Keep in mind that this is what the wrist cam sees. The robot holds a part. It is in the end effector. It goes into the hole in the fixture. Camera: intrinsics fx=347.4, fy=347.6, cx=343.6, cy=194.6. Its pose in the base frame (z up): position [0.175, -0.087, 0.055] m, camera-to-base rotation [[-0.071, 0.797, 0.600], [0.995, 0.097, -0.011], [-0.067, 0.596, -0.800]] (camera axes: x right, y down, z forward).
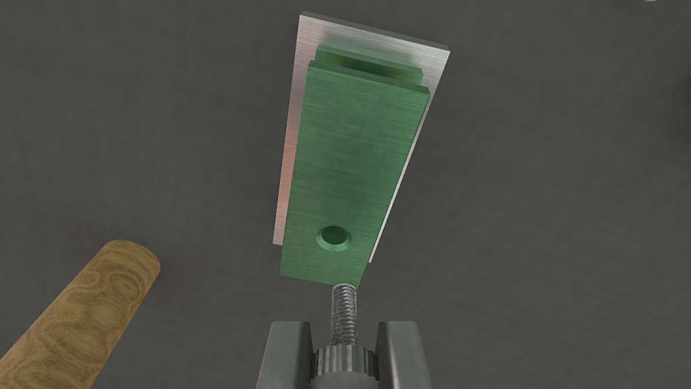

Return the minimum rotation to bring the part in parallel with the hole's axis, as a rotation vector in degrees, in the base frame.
[4, -4, 0]

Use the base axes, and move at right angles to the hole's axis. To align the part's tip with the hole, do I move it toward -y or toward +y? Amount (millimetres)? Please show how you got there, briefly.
Move to the right ≈ -5.2 mm, along [0.01, 1.00, 0.00]
Move further from the camera ≈ -8.5 mm, along [1.00, -0.01, 0.00]
y: -5.2 × 1.0 + -8.5 × -0.01 = -5.1 mm
Final answer: 5.1 mm -y

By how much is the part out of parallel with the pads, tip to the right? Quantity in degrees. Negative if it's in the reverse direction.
0

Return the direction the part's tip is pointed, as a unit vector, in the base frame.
[-0.07, -0.07, -1.00]

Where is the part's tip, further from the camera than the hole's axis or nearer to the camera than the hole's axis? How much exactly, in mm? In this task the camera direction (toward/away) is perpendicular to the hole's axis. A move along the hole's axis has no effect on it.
8.5 mm further

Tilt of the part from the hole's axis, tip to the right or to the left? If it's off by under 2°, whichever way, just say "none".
left

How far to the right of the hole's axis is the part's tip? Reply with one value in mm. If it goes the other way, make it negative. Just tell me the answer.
+5.2

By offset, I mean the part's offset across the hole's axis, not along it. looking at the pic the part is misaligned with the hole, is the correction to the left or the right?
to the left

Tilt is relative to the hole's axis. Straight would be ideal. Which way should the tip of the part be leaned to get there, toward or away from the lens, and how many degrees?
Away from the lens, 4°

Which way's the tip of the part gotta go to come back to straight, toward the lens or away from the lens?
Away
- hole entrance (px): (333, 238)
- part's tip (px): (344, 289)
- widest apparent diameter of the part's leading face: 23 px
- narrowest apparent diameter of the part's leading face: 13 px
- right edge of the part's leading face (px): (355, 290)
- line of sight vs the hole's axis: 44°
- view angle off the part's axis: 56°
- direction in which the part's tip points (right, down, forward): [0.00, -0.65, 0.76]
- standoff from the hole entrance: 14.4 mm
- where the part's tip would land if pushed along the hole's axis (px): (346, 257)
